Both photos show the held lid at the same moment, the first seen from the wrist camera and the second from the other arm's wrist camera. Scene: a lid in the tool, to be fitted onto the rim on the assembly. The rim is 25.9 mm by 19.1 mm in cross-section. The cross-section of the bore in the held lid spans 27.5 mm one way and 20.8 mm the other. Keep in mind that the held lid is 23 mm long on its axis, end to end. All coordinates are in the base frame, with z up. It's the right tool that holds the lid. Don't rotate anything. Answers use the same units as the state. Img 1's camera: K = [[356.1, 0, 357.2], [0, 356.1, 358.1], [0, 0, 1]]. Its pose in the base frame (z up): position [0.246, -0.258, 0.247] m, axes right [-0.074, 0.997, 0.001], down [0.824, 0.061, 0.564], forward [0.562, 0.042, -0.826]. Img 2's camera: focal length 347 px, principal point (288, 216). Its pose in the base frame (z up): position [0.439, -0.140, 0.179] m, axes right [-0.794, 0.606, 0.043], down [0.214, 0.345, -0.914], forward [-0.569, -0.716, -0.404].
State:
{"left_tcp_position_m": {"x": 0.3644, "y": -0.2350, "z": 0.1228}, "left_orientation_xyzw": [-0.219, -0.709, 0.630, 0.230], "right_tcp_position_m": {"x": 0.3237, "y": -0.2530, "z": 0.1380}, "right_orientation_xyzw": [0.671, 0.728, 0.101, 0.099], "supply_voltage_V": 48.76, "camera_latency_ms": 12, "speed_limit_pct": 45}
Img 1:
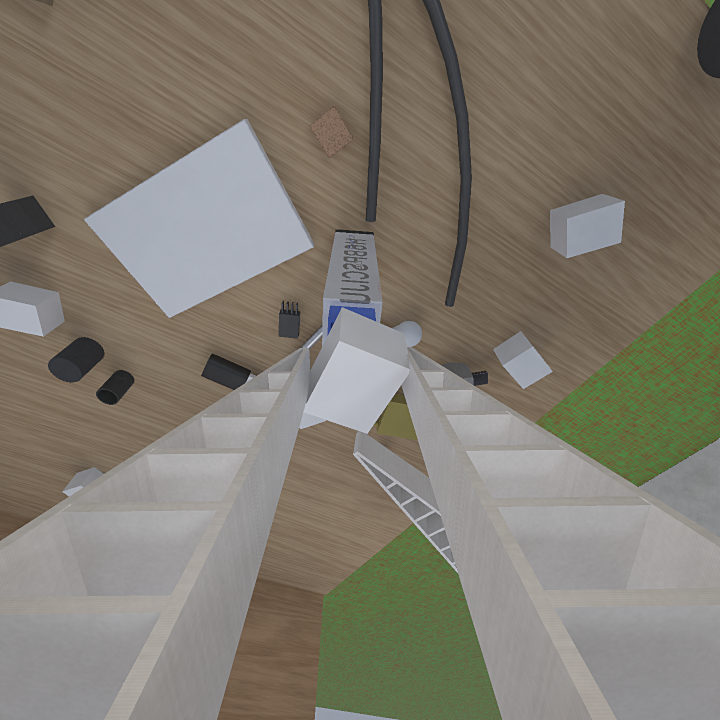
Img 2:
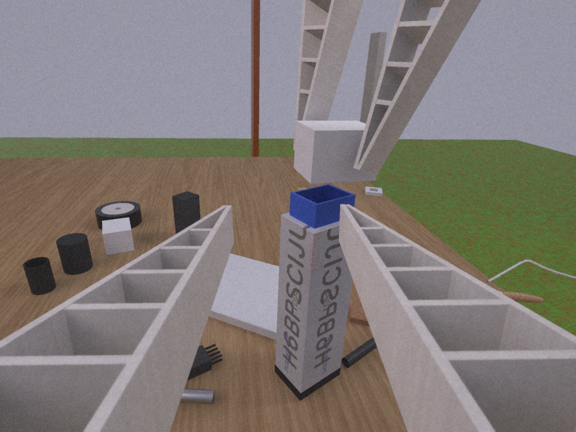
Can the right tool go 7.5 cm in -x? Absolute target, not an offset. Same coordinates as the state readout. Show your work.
Now at {"x": 0.3237, "y": -0.2530, "z": 0.1380}
Move by {"x": -0.0750, "y": 0.0000, "z": 0.0000}
x: 0.3237 - 0.0750 = 0.2487
y: -0.2530 + 0.0000 = -0.2530
z: 0.1380 + 0.0000 = 0.1380
Answer: {"x": 0.2487, "y": -0.2530, "z": 0.1380}
